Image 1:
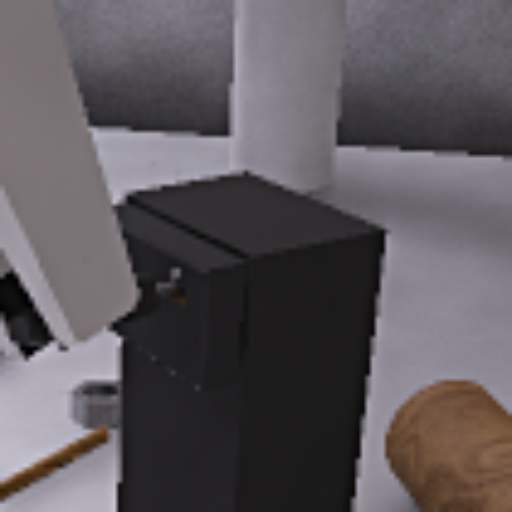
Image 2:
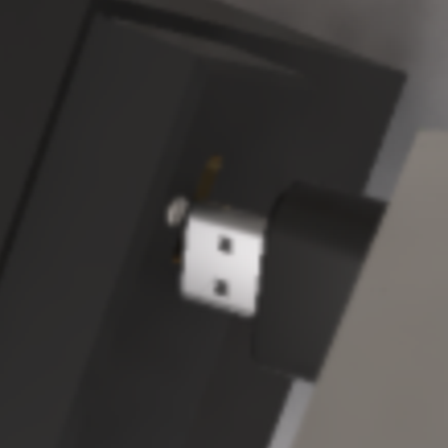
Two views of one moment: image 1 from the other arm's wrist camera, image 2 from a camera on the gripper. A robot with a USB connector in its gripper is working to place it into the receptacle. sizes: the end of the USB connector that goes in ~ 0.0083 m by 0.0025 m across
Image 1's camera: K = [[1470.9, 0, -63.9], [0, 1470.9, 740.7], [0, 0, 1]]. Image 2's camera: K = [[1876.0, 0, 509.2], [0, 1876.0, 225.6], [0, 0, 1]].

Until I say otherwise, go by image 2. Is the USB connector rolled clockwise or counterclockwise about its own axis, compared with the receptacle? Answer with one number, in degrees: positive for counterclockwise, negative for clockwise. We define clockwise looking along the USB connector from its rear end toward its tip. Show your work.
Across its tip, its midline runs from (185, 295) to (193, 199)
Matched to the receptacle, that would run from (176, 300) to (202, 195)
So it's rolled about 23° counterclockwise
Answer: 23

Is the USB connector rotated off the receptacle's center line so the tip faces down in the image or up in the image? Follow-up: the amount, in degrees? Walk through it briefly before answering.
Tip at (189, 247)
10 mm back along its center line: (313, 282)
If it were straight, that would be at (308, 297)
The difference has a component of 15.4 px up in the image
At about 13.53 px/mm, that's 15.4 / 13.53 = 1.1 mm
Its rear end leans asin(1.1 / 10) = 6° that way, so its tip points down in the image
Answer: 6° down
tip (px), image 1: (167, 289)
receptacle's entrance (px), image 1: (176, 293)
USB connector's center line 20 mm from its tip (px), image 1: (87, 311)
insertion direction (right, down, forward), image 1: [0.92, -0.26, 0.28]
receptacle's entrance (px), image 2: (196, 209)
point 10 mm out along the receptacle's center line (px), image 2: (315, 258)
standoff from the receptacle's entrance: 0.5 mm
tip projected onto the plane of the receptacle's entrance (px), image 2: (183, 245)
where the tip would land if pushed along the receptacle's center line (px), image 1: (169, 288)

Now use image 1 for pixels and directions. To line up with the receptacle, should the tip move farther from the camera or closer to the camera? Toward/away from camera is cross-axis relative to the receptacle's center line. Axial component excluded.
closer

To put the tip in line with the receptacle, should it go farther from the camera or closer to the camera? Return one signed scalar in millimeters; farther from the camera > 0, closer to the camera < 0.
-2.6

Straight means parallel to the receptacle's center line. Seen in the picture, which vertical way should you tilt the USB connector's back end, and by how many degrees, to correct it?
Up, 3°

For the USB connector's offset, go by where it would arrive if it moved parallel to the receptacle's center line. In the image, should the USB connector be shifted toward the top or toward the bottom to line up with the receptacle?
Toward the bottom

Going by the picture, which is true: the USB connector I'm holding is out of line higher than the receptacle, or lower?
higher
